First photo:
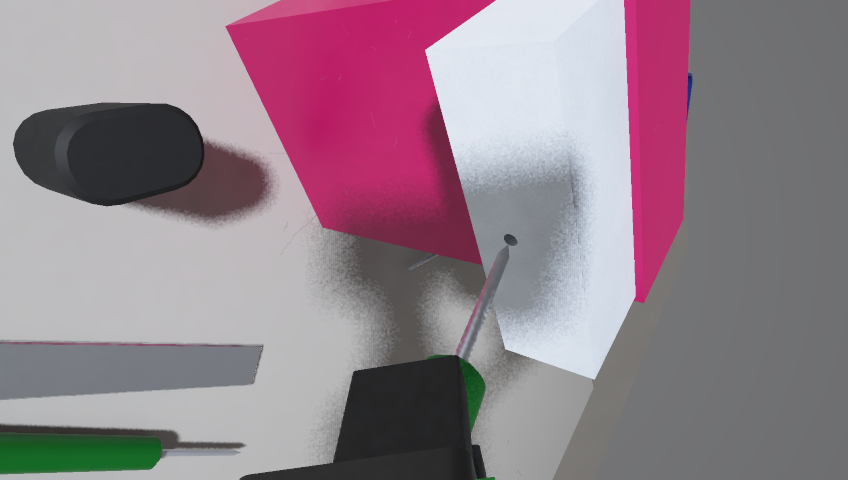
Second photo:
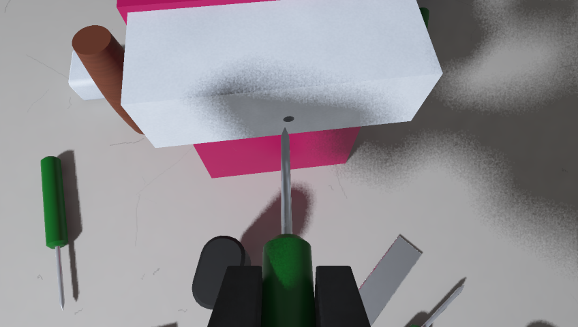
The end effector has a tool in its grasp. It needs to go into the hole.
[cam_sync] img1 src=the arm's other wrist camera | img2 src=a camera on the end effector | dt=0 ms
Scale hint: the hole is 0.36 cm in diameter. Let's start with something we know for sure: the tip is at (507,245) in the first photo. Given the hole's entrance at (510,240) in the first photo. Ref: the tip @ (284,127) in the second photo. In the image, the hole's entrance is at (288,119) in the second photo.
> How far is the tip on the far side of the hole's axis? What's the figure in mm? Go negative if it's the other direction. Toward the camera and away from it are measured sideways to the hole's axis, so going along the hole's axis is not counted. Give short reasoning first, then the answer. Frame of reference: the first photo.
The first photo: tip at (507,245), hole at (510,240)
The second photo: tip at (284,127), hole at (288,119)
Let g be the gap along the axis, d the offset away from the first photo's camera, and s the offset to the right in the first photo
s ≈ 0.2 mm
In the first photo it looks 1.5 mm out along the axis: 0.76 g + 0.65 d = 1.5
In the second photo it looks -1.6 mm across the axis (right is positive): 0.75 d + 0.67 s = -1.6
Solving: g = 4.0 mm, d = -2.3 mm
Answer: -2.3
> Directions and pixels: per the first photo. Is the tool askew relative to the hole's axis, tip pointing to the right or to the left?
left
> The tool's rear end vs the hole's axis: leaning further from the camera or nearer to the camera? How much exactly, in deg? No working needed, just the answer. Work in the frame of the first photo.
nearer, 14°
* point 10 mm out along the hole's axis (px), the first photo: (490,266)
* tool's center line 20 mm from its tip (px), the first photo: (484,301)
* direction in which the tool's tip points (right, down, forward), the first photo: [0.36, -0.55, 0.76]
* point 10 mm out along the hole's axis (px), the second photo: (292,146)
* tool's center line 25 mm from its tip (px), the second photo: (286,193)
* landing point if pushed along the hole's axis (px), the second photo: (283,117)
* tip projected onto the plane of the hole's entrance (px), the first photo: (515,235)
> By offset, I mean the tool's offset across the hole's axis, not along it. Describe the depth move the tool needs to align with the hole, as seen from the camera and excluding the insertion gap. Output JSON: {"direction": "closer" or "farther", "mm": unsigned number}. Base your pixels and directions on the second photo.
{"direction": "farther", "mm": 1.8}
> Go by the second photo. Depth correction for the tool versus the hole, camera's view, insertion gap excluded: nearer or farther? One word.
farther
